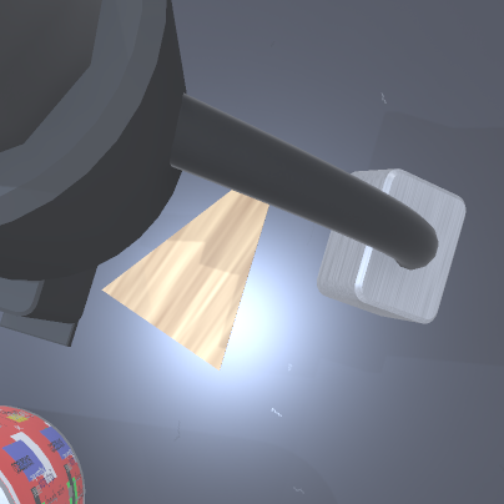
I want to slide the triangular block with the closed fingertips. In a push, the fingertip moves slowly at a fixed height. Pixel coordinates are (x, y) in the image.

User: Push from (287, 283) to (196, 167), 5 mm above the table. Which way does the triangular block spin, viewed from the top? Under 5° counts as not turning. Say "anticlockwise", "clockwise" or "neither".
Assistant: anticlockwise

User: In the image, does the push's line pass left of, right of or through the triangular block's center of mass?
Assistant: Right of it

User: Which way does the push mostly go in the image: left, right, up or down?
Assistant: up
